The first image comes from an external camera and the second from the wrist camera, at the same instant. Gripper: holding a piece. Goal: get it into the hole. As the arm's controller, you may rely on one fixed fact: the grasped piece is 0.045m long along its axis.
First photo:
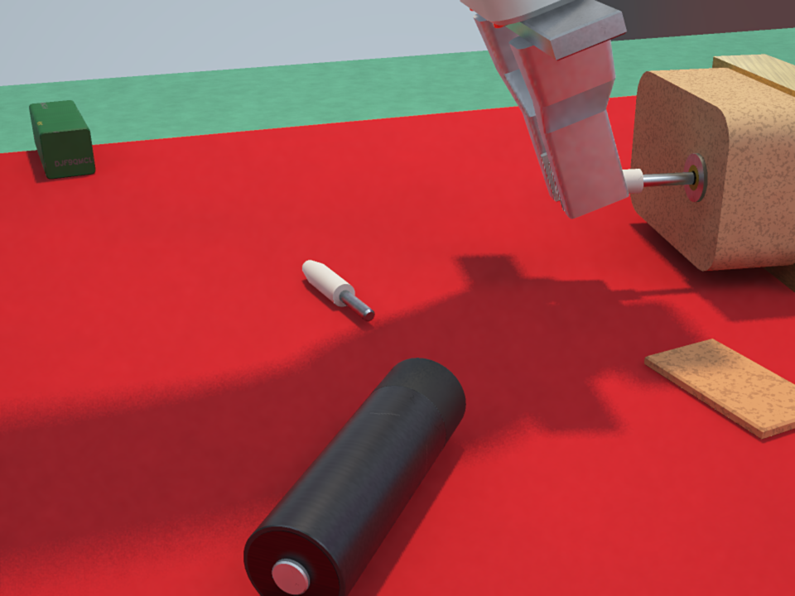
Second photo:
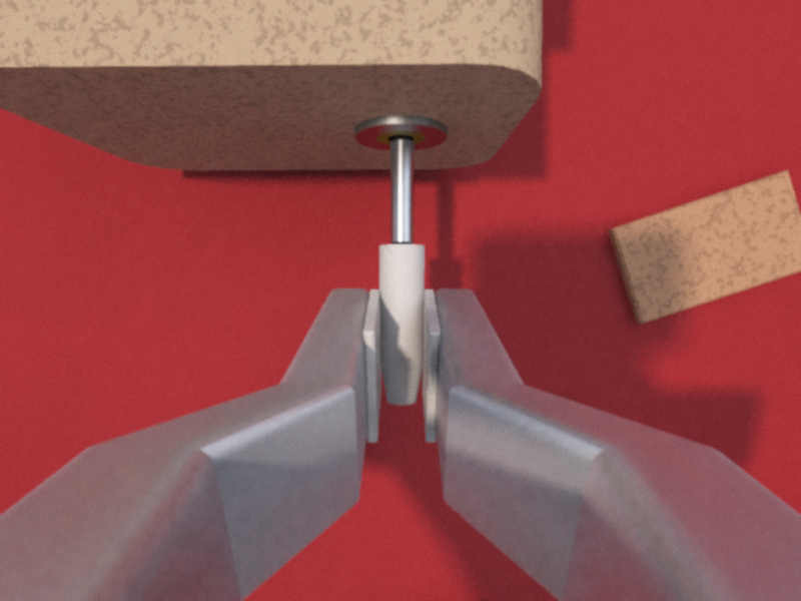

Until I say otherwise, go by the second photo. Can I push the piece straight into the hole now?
Yes. It's lined up and straight, so slide it straight in.
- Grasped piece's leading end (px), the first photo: (693, 178)
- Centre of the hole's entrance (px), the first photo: (693, 177)
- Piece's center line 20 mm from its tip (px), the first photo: (633, 181)
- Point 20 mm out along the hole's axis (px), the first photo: (633, 181)
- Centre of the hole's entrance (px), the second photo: (400, 138)
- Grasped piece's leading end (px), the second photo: (402, 139)
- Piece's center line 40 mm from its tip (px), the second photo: (401, 372)
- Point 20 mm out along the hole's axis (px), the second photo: (401, 256)
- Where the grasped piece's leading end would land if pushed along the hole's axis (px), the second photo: (402, 138)
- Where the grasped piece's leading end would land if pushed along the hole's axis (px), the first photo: (693, 178)
